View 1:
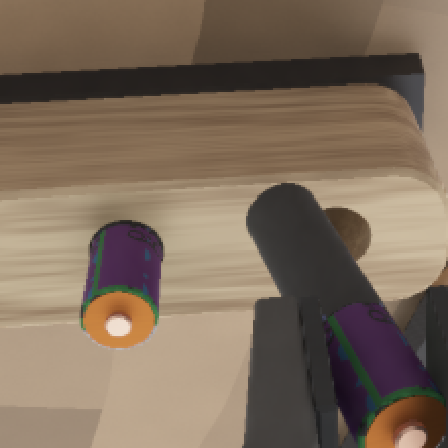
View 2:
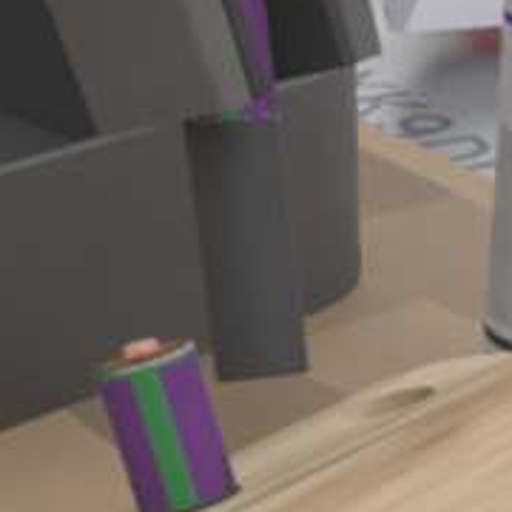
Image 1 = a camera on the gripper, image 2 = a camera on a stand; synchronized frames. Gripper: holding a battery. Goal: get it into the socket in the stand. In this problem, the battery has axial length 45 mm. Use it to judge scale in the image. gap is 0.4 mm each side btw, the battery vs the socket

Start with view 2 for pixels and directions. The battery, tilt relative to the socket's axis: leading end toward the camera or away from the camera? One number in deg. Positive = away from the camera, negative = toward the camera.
-9

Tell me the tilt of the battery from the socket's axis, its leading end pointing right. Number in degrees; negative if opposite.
-10

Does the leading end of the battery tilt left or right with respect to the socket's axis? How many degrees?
left, 10°
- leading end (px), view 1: [281, 214]
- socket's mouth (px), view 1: [334, 238]
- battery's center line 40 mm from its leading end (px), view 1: [392, 406]
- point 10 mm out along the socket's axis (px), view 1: [342, 278]
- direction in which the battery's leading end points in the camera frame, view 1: [-0.31, -0.41, 0.86]
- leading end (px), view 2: [263, 378]
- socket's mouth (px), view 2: [386, 403]
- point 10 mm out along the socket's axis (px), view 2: [361, 318]
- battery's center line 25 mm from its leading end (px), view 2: [234, 153]
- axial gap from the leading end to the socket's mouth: 6.6 mm
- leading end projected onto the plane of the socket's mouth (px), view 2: [280, 433]
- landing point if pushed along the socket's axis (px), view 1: [277, 189]

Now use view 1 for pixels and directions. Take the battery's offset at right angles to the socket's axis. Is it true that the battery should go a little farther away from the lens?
Yes

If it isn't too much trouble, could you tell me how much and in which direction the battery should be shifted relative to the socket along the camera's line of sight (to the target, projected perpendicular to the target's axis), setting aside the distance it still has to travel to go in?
10.2 mm away from the camera
